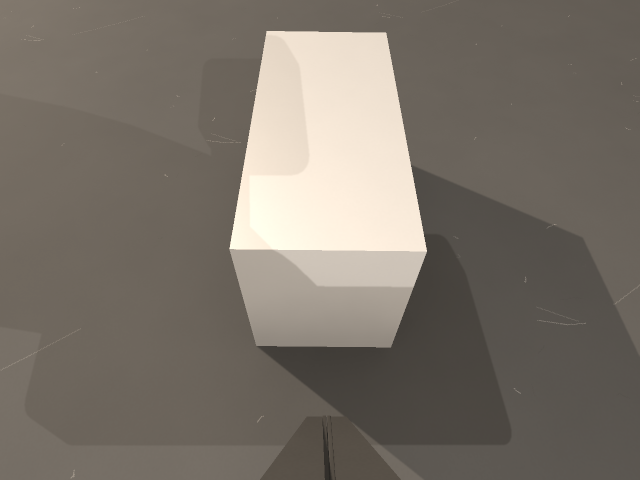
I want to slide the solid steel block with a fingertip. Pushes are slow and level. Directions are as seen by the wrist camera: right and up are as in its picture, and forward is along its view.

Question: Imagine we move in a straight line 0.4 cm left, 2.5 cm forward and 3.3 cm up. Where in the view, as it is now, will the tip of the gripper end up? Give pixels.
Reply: [313, 298]

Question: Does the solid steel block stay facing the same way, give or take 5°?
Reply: Yes.
